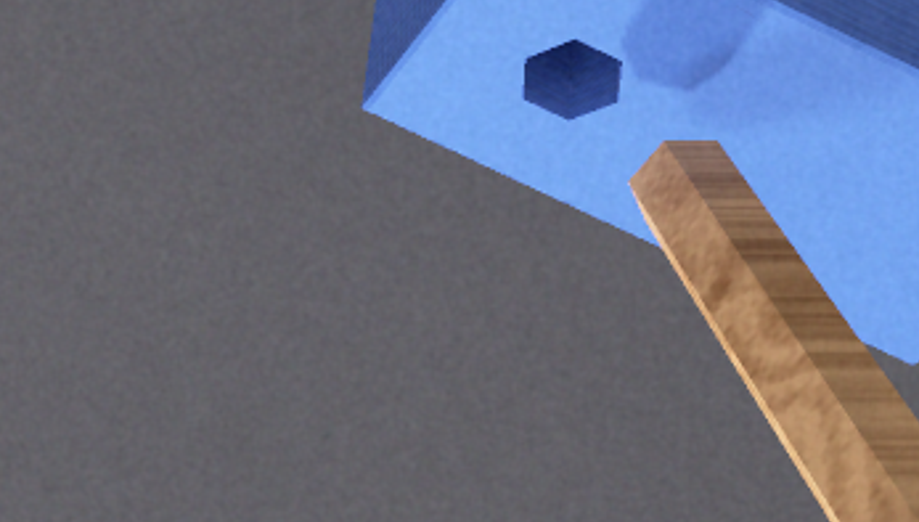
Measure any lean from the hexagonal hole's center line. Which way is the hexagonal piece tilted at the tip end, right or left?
Left
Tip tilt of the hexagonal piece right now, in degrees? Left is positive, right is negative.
+17°
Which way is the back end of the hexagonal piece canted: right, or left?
It's canted right.
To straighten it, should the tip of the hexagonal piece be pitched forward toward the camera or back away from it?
The tip should be pitched forward toward the camera.
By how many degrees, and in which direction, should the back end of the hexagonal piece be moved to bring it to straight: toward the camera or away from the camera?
11°, away from the camera
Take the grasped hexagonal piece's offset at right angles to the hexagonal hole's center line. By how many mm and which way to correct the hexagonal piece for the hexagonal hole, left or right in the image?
9.2 mm left
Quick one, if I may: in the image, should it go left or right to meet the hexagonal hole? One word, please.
left
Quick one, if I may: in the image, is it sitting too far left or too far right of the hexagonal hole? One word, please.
right
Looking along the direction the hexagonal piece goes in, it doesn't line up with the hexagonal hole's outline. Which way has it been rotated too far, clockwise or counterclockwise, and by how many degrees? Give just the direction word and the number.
counterclockwise 22
